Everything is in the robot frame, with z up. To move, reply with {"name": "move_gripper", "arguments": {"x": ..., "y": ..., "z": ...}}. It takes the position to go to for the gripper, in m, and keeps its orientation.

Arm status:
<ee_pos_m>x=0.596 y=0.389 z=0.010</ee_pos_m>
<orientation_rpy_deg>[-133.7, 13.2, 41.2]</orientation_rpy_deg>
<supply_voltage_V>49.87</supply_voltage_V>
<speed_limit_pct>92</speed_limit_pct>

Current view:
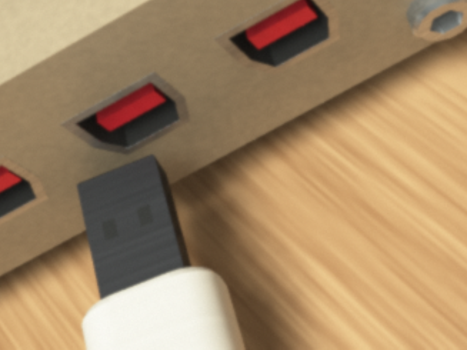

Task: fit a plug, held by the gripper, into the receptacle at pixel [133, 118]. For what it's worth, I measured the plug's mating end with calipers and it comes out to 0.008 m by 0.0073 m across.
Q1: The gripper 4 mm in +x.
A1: {"name": "move_gripper", "arguments": {"x": 0.600, "y": 0.389, "z": 0.010}}
